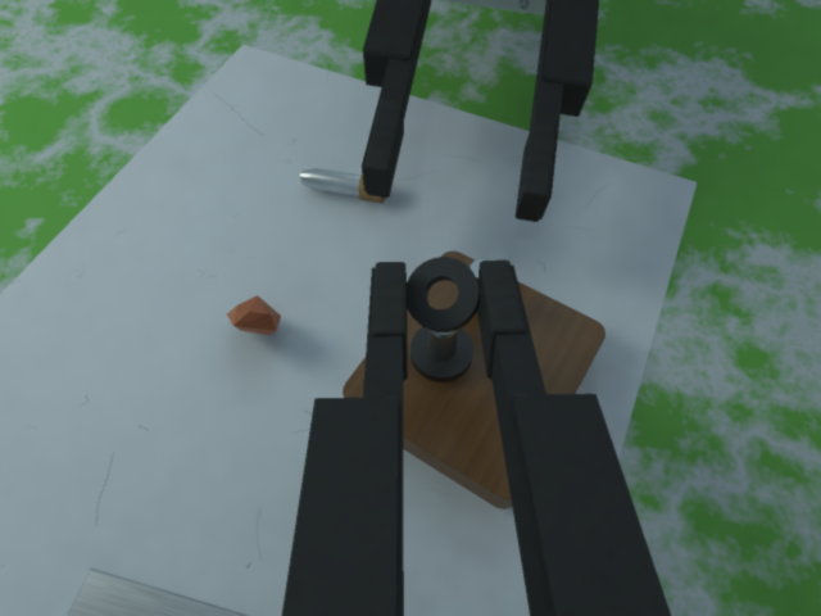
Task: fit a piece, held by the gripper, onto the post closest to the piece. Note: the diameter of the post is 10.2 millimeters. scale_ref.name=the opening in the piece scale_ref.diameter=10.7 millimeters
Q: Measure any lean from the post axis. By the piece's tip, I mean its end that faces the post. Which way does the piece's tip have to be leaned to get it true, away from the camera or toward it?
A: Toward
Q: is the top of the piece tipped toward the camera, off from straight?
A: yes
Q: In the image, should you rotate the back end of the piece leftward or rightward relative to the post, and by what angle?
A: Rightward, 12°
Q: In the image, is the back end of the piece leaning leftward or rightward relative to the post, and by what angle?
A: Leftward, 12°
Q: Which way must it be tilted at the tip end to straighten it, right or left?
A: left
